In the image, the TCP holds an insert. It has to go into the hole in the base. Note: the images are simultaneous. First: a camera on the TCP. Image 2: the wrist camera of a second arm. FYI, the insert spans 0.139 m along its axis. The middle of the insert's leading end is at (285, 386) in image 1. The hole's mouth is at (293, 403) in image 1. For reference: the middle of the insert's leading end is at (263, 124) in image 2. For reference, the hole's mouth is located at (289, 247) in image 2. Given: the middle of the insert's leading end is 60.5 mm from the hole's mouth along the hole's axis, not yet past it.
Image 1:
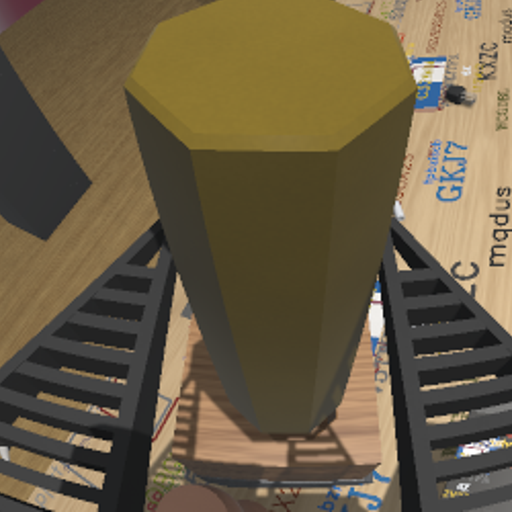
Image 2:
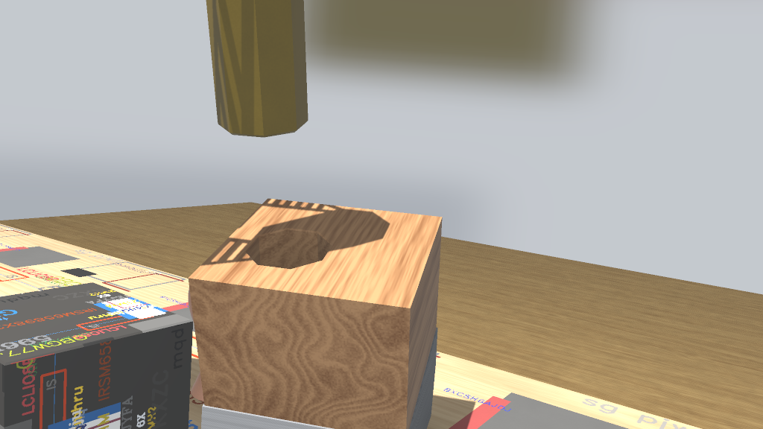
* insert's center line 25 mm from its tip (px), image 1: (284, 364)
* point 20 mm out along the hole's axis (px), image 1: (293, 391)
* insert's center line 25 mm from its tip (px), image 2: (260, 69)
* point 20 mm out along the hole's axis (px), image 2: (287, 209)
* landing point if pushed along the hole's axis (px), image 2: (271, 242)
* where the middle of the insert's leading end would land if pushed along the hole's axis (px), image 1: (288, 422)
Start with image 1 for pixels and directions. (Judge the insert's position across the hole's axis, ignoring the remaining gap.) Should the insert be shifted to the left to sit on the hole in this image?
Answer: No
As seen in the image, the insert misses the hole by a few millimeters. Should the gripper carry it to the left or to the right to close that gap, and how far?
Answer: To the right, 2.4 mm
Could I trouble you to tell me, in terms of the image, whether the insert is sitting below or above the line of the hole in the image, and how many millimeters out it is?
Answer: Below, 10.1 mm
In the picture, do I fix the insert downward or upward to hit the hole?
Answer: Fix it upward in the picture.
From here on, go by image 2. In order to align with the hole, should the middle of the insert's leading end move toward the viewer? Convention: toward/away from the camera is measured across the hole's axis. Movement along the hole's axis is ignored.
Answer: yes
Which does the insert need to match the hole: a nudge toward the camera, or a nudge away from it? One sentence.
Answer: It needs a nudge toward the camera.
